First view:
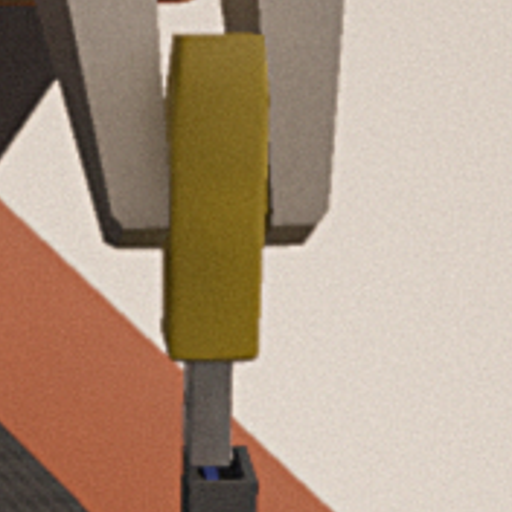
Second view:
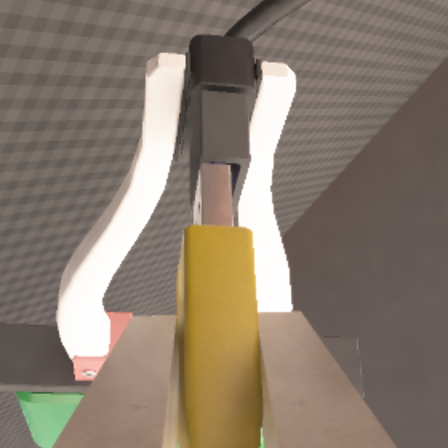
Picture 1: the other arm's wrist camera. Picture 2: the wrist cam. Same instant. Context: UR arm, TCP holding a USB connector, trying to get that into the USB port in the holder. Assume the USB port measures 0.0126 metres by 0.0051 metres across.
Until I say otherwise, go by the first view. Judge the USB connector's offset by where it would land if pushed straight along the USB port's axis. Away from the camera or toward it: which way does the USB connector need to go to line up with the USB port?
toward

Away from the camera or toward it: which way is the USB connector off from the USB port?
away

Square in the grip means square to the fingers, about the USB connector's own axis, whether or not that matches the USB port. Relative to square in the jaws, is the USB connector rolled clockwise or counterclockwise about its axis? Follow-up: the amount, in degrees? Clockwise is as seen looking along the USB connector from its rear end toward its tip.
Clockwise, 8°

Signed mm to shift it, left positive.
-2 mm

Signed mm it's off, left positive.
2 mm
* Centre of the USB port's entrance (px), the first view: (218, 463)
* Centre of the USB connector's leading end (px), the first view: (205, 453)
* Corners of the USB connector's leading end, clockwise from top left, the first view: (181, 439), (219, 438), (230, 468), (189, 468)
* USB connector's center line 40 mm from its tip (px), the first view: (215, 78)
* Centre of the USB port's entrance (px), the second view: (218, 188)
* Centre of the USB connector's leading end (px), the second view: (210, 188)
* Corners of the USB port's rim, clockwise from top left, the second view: (208, 161), (241, 163), (228, 213), (198, 211)
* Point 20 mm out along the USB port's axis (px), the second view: (222, 299)
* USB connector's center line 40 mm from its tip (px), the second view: (217, 436)
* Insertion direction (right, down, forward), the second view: [-0.01, -0.90, 0.43]
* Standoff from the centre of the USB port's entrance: 1 mm
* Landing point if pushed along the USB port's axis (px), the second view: (210, 183)
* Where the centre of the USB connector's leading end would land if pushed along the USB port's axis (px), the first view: (205, 460)

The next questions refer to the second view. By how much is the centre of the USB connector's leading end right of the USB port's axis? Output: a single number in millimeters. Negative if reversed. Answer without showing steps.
-1

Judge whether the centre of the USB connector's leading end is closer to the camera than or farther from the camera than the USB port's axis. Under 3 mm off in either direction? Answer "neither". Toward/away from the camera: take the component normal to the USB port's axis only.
neither

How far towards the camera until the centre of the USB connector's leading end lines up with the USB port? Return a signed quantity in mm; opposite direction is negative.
-1
